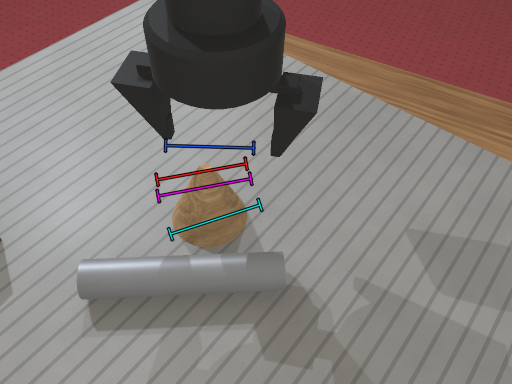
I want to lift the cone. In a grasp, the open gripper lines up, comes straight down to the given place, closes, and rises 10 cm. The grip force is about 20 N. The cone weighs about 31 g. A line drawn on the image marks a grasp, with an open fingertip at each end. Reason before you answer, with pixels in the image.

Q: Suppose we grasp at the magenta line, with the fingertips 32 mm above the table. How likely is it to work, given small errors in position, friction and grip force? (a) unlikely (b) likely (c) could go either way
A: Open fingertips: [158, 196] and [250, 178]
Way in: clear.
The fingers overlap it by 21 mm from their tips.
Width at the pads: 26 mm
Once gripped, the pads press on it about 25° from head-on.
Weight: about 31 g
Center of mass: [208, 202], 2 mm horizontally from the middle of where it's gripped
The pads can hold that.
Answer: b
